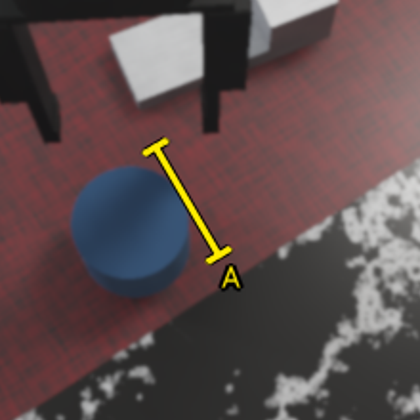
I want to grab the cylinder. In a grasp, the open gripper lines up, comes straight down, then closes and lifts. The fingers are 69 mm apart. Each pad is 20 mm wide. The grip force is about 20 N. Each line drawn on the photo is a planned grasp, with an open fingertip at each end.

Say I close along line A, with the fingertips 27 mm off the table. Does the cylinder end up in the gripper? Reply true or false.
false
